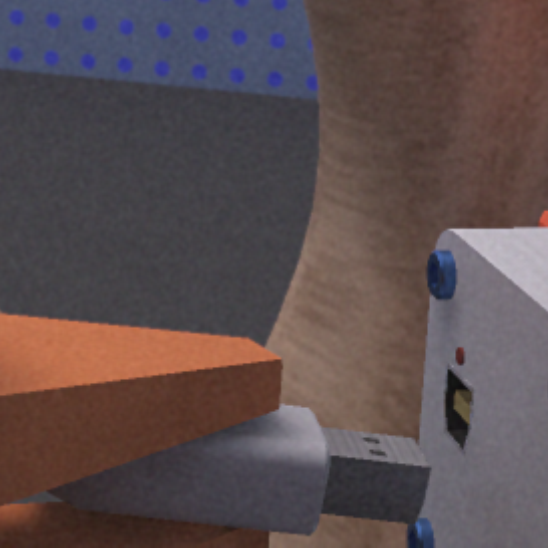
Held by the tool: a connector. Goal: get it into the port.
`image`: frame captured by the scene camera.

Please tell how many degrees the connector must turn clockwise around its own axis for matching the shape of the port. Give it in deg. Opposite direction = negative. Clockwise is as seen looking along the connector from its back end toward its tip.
0
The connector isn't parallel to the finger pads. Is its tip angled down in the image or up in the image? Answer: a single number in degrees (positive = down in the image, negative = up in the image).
6
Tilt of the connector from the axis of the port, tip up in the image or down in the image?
Down
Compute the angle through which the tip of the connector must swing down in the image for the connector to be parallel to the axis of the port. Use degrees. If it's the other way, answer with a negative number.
-9
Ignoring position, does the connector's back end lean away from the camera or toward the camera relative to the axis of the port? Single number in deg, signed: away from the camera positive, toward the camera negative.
2
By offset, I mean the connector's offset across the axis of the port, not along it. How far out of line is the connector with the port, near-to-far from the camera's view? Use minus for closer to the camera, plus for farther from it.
-5.2 mm
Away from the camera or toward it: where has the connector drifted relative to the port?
Toward it
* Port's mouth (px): (457, 409)
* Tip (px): (417, 483)
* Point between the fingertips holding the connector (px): (261, 450)
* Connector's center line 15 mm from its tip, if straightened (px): (287, 489)
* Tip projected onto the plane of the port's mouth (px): (478, 480)
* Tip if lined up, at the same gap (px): (398, 411)
